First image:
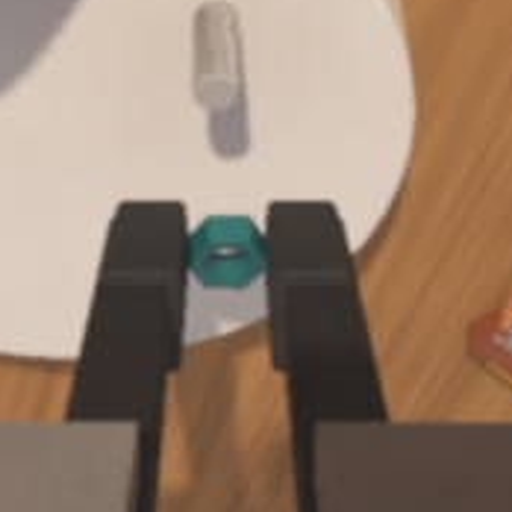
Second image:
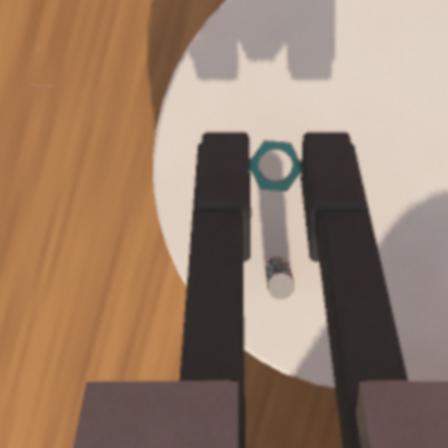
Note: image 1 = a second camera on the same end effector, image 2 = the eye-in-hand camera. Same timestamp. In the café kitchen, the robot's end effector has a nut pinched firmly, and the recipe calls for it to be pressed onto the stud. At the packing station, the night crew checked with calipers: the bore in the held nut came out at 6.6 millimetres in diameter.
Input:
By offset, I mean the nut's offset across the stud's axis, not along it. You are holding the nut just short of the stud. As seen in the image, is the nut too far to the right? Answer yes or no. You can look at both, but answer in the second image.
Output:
No

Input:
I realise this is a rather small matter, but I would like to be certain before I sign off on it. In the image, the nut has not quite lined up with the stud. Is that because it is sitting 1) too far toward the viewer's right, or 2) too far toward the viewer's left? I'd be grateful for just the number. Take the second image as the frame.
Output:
2

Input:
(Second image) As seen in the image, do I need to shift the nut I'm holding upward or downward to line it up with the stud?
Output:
downward

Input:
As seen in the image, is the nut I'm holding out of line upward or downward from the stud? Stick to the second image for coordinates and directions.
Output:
upward

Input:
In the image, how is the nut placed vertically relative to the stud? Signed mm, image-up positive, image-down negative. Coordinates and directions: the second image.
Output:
+25.6 mm
